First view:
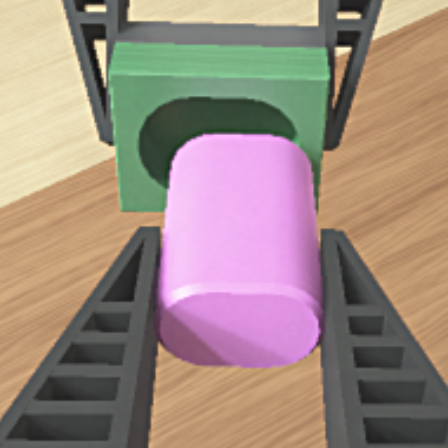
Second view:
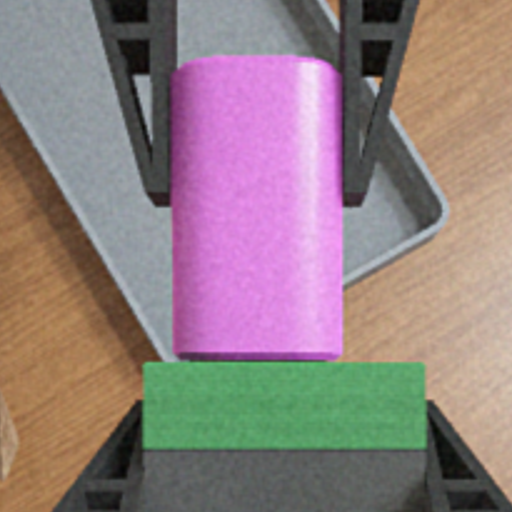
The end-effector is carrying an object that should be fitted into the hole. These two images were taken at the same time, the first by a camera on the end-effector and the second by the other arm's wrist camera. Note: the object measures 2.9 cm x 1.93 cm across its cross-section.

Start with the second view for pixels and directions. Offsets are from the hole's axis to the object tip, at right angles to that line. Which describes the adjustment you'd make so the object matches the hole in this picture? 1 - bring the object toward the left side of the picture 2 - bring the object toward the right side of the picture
2

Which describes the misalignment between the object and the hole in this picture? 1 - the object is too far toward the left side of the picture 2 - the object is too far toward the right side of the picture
1

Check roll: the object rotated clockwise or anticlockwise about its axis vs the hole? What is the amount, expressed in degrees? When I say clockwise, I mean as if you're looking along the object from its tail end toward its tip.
Anticlockwise, 0.4°

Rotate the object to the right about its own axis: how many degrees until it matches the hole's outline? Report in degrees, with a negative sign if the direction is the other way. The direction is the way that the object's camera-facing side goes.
-0.4

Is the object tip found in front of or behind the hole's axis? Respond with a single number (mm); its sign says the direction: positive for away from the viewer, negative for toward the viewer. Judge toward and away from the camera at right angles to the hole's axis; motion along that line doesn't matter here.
5.1

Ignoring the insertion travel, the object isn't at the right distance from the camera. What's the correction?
Bring it closer to the camera.

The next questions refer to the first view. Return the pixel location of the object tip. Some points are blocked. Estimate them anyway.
(241, 172)

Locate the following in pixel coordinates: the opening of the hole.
(219, 149)

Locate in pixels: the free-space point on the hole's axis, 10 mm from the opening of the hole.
(217, 176)

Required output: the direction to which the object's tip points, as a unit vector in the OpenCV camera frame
[-0.01, -0.66, 0.75]

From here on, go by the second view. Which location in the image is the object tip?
(257, 360)

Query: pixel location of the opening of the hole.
(284, 364)

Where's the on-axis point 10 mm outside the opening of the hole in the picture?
(284, 304)

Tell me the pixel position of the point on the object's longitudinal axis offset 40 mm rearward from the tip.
(256, 121)

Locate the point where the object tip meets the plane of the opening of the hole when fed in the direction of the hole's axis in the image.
(257, 365)

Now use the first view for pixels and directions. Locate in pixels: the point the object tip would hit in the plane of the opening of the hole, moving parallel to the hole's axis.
(241, 170)
